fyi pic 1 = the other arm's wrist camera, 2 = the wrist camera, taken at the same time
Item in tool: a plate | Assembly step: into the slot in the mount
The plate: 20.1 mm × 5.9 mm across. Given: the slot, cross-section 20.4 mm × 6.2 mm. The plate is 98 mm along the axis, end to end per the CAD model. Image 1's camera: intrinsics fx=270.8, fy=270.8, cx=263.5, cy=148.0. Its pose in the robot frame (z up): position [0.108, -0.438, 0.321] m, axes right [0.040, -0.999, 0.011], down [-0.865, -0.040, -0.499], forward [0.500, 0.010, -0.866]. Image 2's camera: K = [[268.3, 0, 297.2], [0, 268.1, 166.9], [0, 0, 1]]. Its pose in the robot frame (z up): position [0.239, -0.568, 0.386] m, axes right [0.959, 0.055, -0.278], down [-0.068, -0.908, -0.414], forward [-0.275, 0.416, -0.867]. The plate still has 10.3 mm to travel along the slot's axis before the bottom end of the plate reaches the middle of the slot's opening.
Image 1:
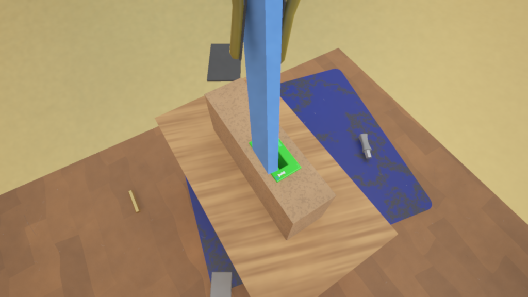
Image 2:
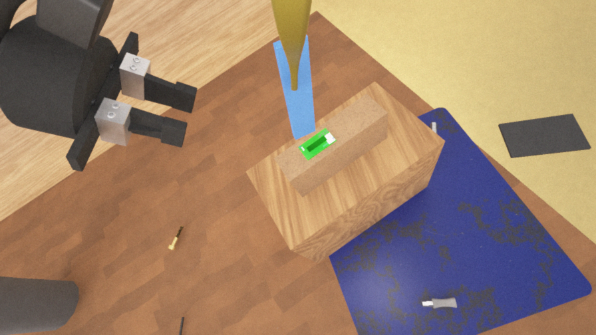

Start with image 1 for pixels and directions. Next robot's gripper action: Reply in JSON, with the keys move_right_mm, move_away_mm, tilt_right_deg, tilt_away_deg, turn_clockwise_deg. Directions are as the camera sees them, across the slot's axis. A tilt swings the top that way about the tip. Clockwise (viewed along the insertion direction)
{"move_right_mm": 5.7, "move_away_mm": 9.6, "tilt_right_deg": 3, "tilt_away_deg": -10, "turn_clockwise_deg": -6}

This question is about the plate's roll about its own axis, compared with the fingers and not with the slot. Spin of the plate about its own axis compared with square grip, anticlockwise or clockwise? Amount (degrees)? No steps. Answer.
26.5° anticlockwise
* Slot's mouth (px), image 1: (274, 154)
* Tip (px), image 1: (264, 159)
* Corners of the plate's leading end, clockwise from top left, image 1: (252, 149), (261, 145), (277, 170), (268, 174)
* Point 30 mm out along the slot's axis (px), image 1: (277, 126)
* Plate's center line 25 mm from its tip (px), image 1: (263, 128)
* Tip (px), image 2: (304, 133)
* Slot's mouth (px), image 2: (316, 143)
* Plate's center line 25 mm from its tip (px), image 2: (301, 116)
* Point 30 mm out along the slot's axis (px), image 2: (308, 125)
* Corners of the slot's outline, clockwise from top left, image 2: (305, 147), (323, 134), (327, 139), (309, 152)
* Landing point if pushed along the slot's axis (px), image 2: (307, 138)
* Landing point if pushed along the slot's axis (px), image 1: (264, 167)
